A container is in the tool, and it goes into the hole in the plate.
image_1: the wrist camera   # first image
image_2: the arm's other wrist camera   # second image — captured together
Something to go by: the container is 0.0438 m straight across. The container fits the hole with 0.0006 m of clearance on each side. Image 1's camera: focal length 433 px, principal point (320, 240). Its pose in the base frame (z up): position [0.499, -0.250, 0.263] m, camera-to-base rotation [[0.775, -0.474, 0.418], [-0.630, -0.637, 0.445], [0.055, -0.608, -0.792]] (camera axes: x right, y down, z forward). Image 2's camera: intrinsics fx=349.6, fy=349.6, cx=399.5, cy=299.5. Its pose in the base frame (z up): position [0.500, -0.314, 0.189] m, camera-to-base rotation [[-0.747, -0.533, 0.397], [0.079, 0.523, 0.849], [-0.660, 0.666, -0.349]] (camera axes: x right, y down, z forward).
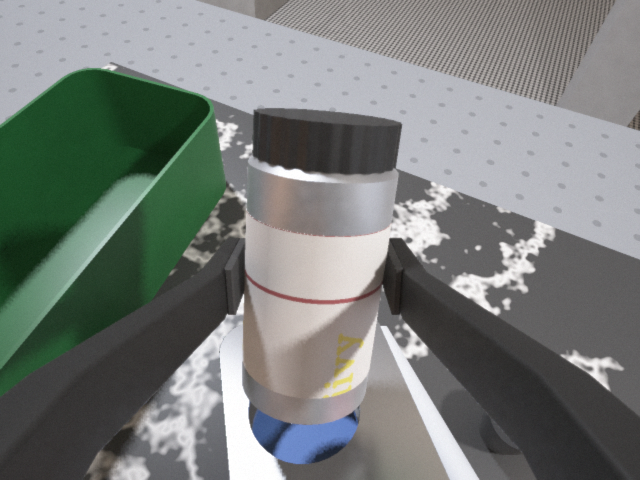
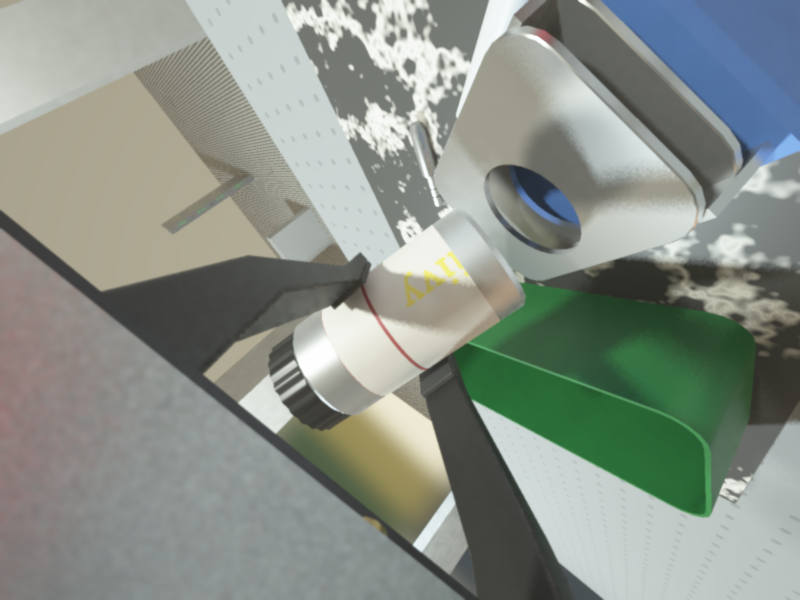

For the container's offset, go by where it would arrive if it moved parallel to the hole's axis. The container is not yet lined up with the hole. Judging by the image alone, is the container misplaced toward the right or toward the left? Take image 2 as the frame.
Toward the right
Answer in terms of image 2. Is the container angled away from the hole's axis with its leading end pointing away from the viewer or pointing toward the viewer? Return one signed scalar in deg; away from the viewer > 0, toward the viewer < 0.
-17
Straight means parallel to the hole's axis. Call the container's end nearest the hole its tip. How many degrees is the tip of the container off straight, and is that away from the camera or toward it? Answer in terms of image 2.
17°, toward the camera
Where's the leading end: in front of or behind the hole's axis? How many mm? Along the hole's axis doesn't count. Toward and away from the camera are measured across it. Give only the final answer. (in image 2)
In front, 5 mm
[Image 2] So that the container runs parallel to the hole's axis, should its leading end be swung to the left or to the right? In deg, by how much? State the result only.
Left, 11°
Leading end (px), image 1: (304, 382)
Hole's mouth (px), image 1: (304, 405)
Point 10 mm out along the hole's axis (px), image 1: (303, 392)
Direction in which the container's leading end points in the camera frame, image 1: [-0.09, 0.93, 0.35]
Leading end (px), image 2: (492, 253)
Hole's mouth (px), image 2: (528, 212)
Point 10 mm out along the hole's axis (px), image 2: (511, 229)
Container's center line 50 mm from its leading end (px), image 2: (385, 328)
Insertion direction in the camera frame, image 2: [0.70, -0.70, 0.13]
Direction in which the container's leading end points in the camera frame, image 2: [0.80, -0.57, -0.18]
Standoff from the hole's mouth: 25 mm
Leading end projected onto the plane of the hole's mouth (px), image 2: (535, 209)
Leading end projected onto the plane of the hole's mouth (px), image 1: (305, 417)
